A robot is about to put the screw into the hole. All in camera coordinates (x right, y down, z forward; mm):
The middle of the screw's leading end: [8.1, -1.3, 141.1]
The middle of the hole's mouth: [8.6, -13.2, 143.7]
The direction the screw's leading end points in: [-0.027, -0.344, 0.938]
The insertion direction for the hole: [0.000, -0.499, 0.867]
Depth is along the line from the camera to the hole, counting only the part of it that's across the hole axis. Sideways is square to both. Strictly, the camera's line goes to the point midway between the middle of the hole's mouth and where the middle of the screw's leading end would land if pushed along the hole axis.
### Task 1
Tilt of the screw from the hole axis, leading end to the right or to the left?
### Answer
left
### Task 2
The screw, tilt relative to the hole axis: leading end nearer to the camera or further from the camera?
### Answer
further
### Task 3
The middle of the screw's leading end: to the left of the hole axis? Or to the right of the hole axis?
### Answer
left
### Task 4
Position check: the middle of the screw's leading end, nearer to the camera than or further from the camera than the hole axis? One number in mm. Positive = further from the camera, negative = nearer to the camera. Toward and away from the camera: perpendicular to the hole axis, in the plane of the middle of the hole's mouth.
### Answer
+9
